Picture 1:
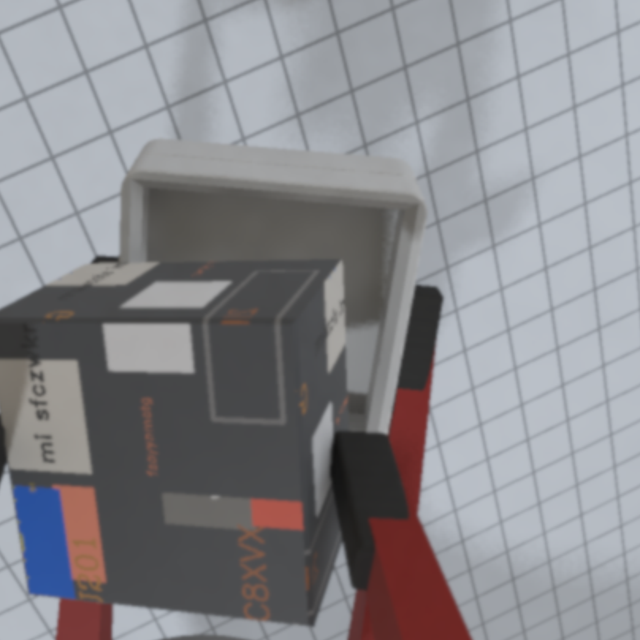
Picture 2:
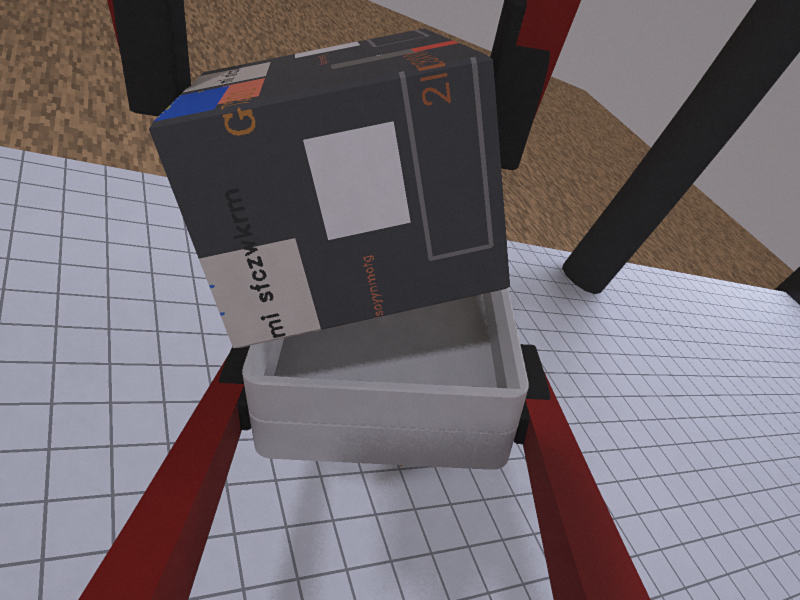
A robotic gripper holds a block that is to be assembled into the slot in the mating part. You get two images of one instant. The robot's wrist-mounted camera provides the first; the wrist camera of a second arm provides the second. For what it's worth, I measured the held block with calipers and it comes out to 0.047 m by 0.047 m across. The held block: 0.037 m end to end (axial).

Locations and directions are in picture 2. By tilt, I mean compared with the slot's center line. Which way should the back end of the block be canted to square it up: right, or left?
It should be canted right.

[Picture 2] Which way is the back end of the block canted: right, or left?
It's canted left.

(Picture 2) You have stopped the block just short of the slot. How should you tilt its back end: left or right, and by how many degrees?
Right, 12°

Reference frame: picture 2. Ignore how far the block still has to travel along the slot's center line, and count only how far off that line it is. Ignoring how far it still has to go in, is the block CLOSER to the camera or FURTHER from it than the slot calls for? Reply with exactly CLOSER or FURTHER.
CLOSER

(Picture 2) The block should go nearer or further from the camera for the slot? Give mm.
Further, 7 mm.

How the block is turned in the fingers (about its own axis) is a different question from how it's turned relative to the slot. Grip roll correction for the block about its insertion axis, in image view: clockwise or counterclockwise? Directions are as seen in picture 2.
clockwise

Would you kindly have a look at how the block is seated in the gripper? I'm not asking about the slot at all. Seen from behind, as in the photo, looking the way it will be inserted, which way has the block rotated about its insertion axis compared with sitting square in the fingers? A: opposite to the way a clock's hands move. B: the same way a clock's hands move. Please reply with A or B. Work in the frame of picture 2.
A

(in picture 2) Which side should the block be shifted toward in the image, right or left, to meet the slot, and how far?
Right, 7 mm

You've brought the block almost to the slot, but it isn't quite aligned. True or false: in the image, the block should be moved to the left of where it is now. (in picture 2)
False

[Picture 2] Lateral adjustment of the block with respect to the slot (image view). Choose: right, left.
Right

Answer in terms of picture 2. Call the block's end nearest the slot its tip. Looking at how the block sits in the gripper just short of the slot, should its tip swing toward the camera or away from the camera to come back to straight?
Its tip should swing 8° away from the camera.

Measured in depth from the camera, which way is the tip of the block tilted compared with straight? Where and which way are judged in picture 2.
Toward the camera

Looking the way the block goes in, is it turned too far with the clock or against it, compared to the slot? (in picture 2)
Against it

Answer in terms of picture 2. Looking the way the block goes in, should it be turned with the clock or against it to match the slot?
With it
